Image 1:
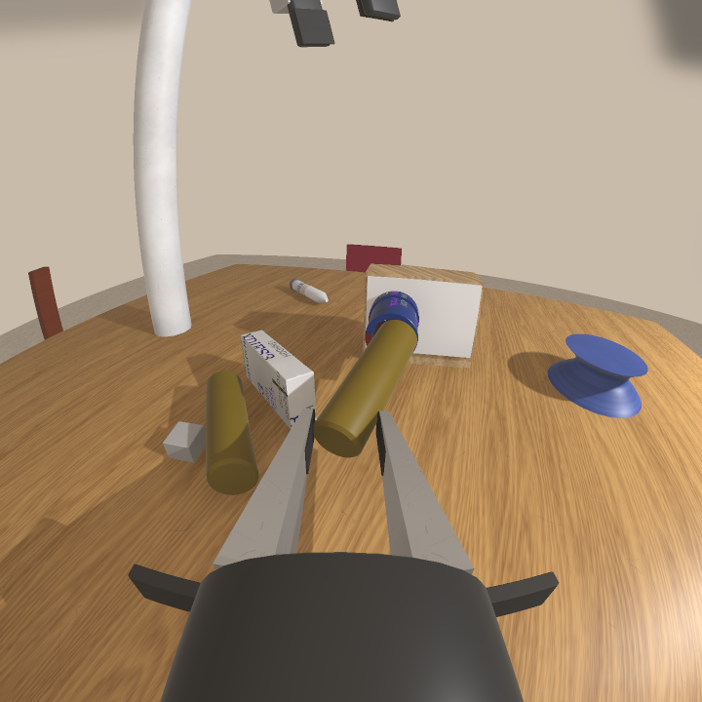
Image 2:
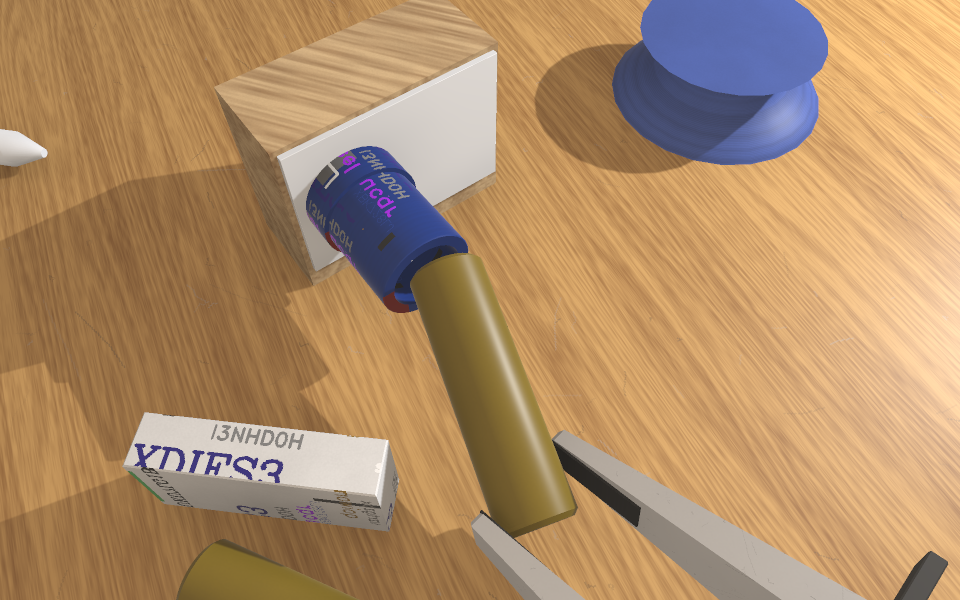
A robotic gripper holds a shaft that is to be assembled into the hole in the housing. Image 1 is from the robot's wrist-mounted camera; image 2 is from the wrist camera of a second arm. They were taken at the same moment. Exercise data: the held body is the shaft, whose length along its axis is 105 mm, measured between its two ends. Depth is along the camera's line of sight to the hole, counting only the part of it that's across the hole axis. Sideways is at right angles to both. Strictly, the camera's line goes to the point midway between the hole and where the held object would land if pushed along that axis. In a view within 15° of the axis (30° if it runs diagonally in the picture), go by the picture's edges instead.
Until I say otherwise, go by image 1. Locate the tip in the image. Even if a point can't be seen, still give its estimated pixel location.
(398, 335)
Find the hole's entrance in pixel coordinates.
(391, 338)
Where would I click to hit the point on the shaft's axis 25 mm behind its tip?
(387, 355)
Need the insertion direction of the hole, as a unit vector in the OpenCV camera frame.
[0.15, -0.41, 0.90]
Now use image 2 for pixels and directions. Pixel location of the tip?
(444, 269)
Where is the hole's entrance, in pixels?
(427, 275)
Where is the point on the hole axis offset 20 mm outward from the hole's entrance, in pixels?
(456, 308)
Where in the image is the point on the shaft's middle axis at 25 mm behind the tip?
(465, 325)
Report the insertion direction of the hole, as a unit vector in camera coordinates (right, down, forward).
[-0.60, -0.67, 0.45]
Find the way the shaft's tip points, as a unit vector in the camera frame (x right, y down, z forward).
[-0.34, -0.89, 0.31]
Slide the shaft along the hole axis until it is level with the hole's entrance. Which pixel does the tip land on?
(437, 261)
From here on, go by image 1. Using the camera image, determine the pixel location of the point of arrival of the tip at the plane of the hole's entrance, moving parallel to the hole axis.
(398, 332)
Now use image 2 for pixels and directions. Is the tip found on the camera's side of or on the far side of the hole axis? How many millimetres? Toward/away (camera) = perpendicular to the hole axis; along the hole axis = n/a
3 mm to the camera's side
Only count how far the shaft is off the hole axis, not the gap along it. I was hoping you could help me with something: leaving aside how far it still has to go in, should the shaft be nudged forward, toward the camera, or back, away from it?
back
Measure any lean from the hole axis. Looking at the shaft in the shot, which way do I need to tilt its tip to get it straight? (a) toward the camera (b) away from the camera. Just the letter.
b
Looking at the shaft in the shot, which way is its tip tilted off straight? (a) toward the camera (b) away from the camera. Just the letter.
a
